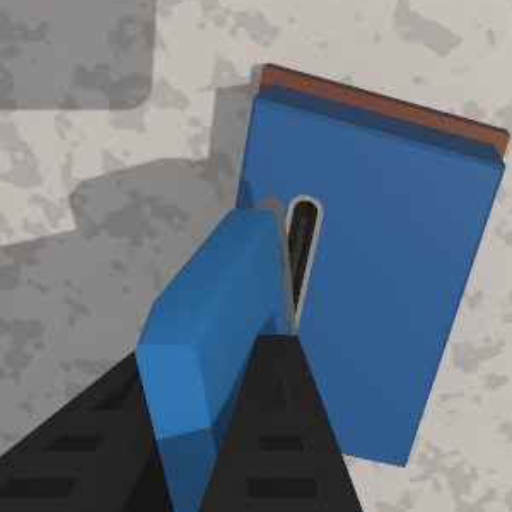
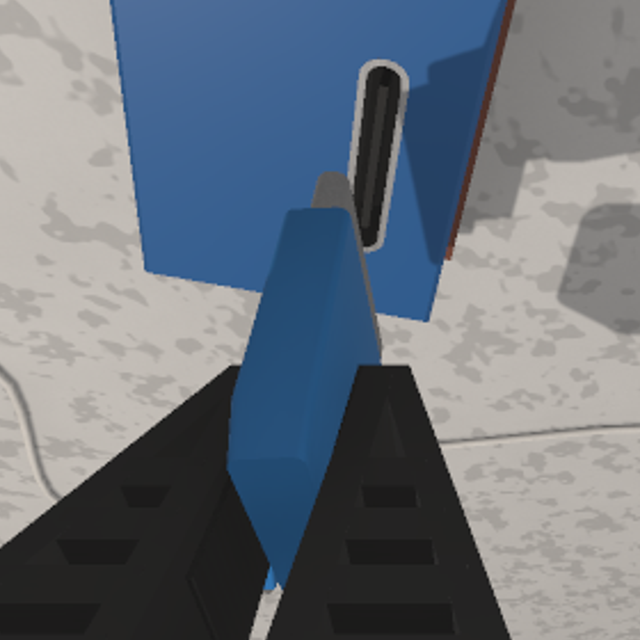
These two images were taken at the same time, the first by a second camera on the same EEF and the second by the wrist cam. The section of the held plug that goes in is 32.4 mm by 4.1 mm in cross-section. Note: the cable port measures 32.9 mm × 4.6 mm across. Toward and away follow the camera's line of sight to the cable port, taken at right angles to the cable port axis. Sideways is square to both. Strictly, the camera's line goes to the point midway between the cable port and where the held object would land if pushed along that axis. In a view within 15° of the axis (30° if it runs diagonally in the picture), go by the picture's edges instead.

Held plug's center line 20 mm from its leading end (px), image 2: (334, 378)
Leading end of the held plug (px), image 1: (280, 284)
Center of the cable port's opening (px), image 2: (372, 165)

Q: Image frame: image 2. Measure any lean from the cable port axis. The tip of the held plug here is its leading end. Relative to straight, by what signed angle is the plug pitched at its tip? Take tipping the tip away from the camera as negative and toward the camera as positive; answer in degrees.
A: -5°

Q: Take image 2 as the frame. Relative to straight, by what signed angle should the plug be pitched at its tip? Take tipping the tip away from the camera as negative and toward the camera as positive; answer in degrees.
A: +5°
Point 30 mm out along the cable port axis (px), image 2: (336, 317)
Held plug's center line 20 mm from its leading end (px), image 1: (248, 347)
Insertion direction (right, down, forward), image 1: [0.00, -0.42, 0.91]

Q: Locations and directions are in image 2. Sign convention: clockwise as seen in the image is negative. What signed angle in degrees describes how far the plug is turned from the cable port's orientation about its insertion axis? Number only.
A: 15
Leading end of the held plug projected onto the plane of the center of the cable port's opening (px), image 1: (295, 251)

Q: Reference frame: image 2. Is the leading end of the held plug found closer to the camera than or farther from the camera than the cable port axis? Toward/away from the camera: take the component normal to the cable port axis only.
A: Farther
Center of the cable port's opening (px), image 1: (291, 278)

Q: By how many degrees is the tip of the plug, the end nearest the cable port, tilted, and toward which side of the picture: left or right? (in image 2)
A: 2° to the left
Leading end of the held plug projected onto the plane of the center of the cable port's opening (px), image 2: (370, 196)
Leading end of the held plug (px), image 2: (353, 270)
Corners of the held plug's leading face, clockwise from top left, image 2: (315, 172), (348, 171), (384, 351), (356, 352)

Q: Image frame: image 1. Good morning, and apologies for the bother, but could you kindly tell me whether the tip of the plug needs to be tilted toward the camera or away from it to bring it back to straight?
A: Away
